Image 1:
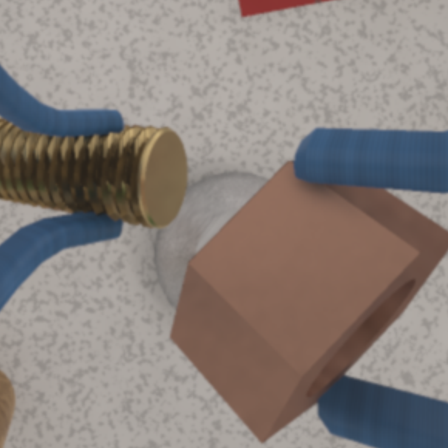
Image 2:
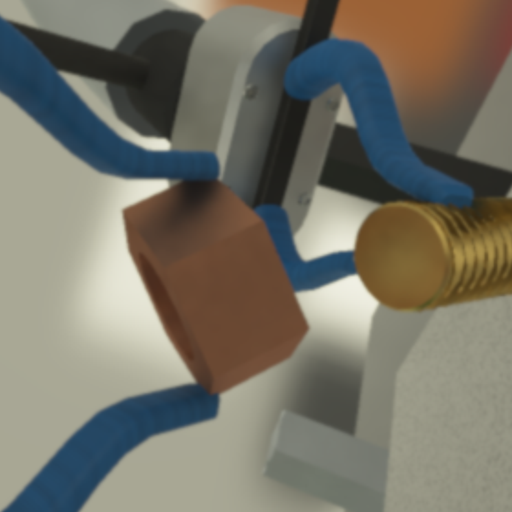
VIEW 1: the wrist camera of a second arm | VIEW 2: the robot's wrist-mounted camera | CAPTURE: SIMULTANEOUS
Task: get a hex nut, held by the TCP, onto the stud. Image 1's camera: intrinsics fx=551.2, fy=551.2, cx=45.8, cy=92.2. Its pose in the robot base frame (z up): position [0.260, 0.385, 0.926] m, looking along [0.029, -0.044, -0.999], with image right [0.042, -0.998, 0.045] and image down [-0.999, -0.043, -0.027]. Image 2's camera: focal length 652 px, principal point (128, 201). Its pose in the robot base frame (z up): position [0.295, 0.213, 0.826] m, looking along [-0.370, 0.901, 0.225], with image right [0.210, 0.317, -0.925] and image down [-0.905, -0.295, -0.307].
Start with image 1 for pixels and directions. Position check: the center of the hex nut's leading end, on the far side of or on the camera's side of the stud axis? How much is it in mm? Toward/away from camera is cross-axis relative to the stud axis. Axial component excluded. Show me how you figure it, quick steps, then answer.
Image 1: leading end at (255, 247), stud at (167, 178)
Image 2: leading end at (250, 264), stud at (396, 257)
Let g be the gap along the axis, d the offset away from image 1's camera, and s the offset downward in image 1
s ≈ 10.9 mm
In image 1 it looks 16.4 mm out along the axis: 0.9 g + 0.43 d - 0.02 s = 16.4
In image 2 it looks 28.8 mm out along the axis: 0.59 g - 0.58 d + 0.57 s = 28.8
Solving: g = 24.9 mm, d = -13.6 mm
=> Camera's side, 13.6 mm

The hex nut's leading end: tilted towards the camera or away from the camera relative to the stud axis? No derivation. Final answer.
Away

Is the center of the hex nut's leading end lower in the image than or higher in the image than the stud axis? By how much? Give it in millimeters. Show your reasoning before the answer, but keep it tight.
Leading end at (255, 247), stud at (167, 178)
Gap along the axis ≈ 25.1 mm
Pushed straight on, it lands at (132, 224)
Its miss has a component of 50.5 px down in the image
Scale that way ≈ 4.64 px/mm
Offset = 50.5 / 4.64 = 10.9 mm
=> Lower, 10.9 mm
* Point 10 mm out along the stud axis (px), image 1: (209, 183)
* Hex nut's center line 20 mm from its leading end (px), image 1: (359, 337)
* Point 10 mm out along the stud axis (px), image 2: (365, 260)
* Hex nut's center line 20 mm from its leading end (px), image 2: (166, 305)
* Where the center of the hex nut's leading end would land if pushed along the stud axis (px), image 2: (331, 256)
